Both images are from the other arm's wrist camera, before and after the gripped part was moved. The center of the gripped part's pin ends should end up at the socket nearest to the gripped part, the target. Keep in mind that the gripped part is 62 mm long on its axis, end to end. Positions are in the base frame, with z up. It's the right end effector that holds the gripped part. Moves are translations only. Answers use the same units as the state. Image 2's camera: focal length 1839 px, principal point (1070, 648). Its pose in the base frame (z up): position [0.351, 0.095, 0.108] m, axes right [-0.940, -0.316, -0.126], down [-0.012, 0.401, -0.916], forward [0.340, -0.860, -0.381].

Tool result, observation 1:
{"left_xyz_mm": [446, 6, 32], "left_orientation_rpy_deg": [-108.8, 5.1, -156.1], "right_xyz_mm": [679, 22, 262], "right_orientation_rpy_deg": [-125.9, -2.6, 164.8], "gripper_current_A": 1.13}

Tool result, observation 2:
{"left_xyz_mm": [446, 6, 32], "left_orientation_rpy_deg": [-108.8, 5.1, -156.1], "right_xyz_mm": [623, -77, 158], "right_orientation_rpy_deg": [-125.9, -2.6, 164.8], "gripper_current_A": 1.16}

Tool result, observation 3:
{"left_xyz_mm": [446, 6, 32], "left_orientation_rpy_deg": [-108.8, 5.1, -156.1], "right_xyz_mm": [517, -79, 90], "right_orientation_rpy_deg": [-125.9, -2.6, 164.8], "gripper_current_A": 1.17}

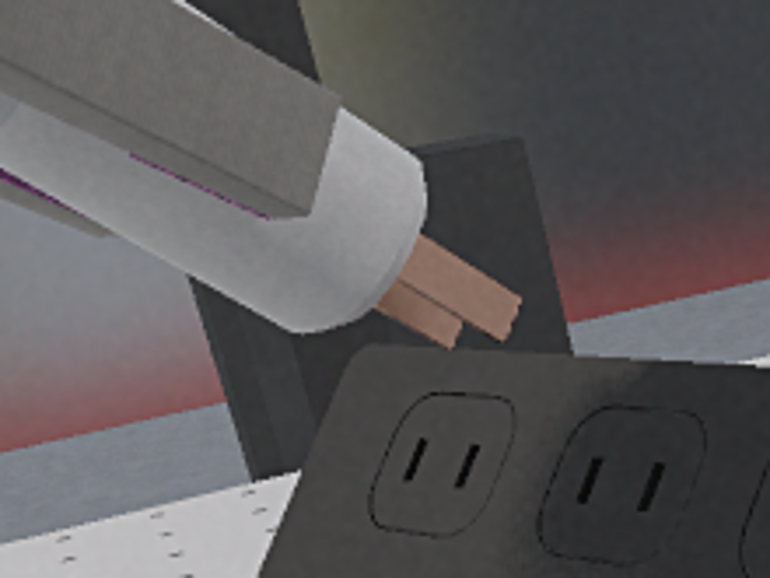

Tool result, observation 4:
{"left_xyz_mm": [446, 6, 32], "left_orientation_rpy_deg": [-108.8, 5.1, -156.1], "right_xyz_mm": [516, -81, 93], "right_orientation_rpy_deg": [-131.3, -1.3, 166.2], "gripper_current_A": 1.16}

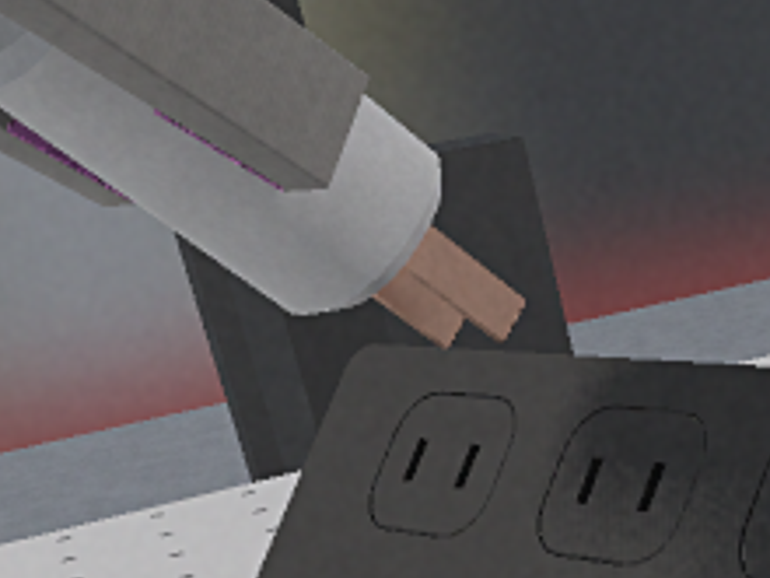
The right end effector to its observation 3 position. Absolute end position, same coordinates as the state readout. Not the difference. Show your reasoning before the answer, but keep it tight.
Now at [516, -81, 93]
Move by [1, 2, -3]
x: 516 + 1 = 517
y: -81 + 2 = -79
z: 93 - 3 = 90
Answer: [517, -79, 90]
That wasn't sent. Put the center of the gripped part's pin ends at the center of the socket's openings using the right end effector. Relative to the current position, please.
[-8, -10, -25]
